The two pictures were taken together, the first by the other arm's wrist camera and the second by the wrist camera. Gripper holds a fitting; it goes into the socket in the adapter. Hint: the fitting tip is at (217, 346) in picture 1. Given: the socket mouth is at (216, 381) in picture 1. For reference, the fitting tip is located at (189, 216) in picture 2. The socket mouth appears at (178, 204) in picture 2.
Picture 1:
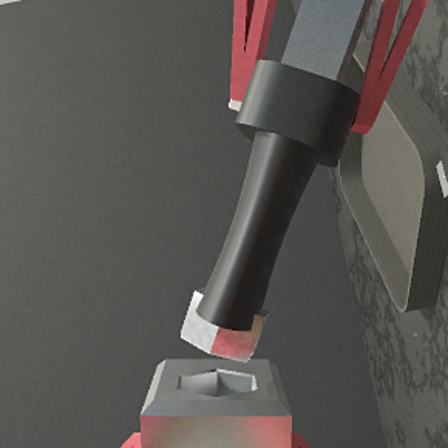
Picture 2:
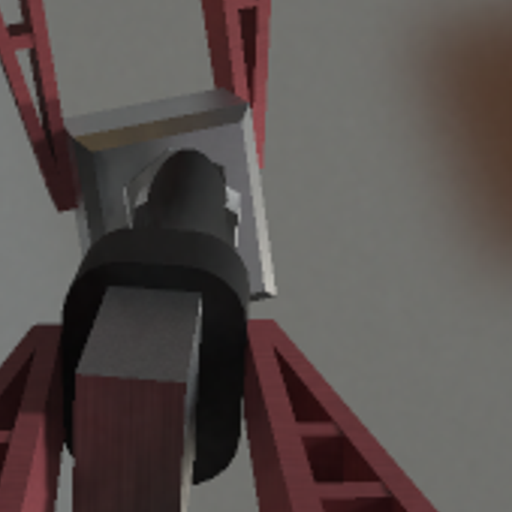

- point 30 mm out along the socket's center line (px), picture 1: (216, 217)
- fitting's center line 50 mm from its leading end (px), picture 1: (315, 68)
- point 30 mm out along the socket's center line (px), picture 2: (239, 269)
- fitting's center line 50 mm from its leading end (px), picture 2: (147, 393)
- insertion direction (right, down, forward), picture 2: [-0.24, -0.18, 0.96]
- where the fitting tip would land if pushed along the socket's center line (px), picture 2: (177, 204)
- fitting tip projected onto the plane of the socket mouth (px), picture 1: (217, 382)
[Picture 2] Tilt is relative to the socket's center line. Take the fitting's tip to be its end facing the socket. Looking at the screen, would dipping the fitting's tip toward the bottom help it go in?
Yes
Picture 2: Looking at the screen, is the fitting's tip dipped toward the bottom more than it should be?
No
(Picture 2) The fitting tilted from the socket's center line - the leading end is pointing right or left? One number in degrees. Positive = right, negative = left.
19
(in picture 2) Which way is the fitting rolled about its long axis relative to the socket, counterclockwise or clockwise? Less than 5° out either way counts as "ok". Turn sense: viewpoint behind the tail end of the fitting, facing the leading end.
clockwise
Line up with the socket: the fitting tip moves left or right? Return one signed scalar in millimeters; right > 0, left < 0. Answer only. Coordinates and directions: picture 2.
0.0
